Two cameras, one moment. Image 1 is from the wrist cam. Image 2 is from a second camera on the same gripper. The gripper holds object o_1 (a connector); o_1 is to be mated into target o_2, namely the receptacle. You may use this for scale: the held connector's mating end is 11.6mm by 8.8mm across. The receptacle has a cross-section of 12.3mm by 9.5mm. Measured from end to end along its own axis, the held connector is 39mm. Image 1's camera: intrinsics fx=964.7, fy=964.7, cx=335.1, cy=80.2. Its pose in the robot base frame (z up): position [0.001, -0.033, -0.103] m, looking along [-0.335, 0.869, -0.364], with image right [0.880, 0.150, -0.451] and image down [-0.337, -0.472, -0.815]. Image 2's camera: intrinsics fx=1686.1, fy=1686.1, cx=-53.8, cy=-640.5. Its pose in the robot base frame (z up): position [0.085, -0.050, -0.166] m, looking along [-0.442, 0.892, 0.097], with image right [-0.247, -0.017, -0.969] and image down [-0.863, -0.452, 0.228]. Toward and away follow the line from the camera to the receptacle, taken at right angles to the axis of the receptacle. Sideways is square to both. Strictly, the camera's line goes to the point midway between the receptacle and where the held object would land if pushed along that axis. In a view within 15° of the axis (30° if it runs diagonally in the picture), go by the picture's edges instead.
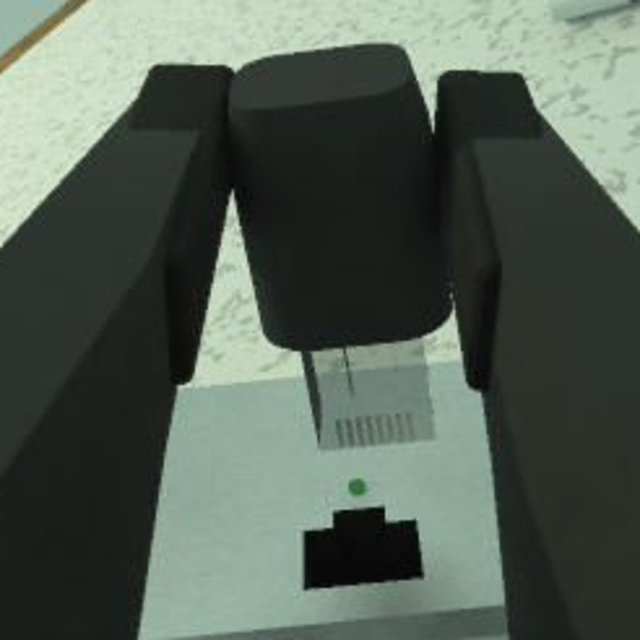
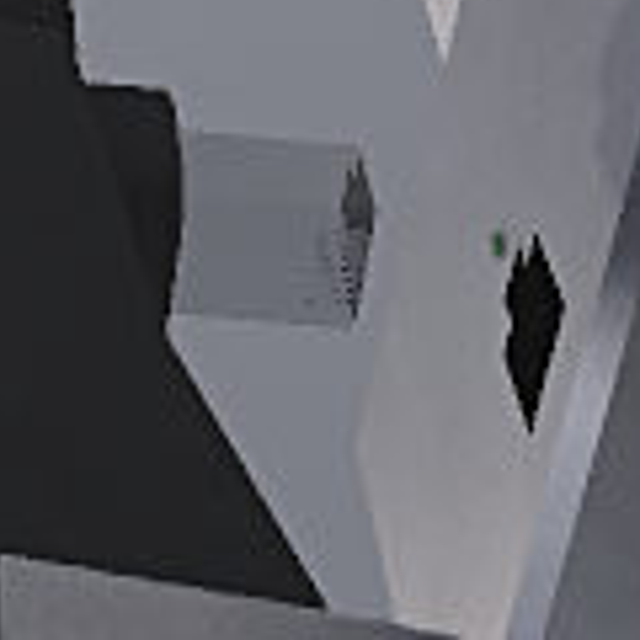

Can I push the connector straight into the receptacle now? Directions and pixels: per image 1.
No. Swing the connector's tail end 2 degrees right, pivoting on its tip. Turn it 2 degrees counterclockwise, as seen from its tail end. Shift the connector 3.2 mm left and 4.0 mm towards the camera. Then push it straight in.
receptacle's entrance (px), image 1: (361, 553)
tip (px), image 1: (377, 423)
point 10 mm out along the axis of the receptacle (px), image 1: (352, 481)
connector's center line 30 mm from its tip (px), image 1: (335, 167)
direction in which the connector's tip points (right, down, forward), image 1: [0.14, 0.91, 0.39]
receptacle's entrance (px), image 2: (533, 332)
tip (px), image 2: (357, 236)
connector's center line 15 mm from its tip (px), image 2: (166, 220)
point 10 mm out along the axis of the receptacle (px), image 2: (403, 316)
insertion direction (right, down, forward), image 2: [0.99, 0.12, 0.00]
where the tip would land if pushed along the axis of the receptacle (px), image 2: (525, 257)
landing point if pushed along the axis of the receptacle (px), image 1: (387, 518)

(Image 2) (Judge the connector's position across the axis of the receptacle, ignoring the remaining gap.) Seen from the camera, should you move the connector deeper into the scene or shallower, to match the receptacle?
Shallower

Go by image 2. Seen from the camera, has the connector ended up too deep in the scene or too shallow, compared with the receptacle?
Too deep
